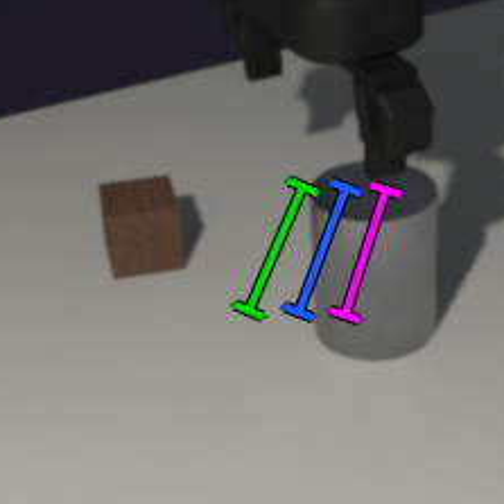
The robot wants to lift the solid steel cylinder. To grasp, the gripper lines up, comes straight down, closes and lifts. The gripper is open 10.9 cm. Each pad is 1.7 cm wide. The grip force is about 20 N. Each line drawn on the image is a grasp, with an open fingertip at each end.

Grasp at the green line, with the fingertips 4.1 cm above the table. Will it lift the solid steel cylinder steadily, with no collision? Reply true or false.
false
